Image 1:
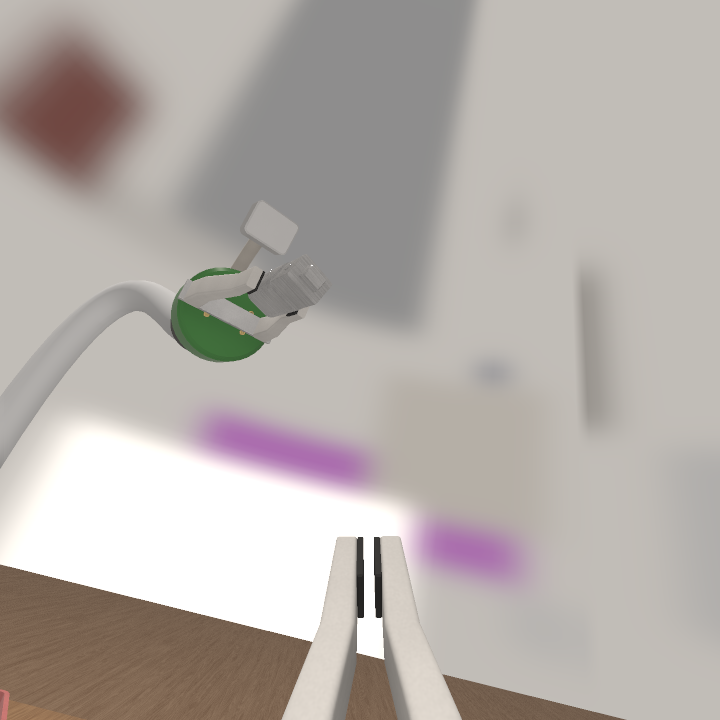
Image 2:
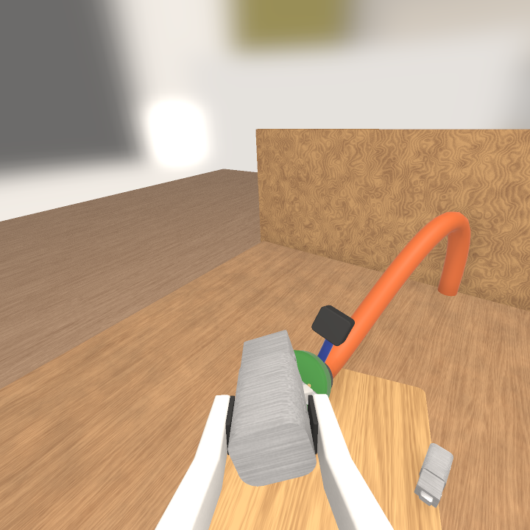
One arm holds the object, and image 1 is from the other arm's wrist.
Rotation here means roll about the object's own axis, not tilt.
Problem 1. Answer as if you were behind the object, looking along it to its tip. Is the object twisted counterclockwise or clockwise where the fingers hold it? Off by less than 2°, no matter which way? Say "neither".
counterclockwise
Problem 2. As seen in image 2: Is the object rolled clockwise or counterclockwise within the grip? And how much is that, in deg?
counterclockwise, 17°
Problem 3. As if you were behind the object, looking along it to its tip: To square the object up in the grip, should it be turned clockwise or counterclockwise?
clockwise
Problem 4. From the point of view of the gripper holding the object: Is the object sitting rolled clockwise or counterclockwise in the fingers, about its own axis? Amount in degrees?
counterclockwise, 17°
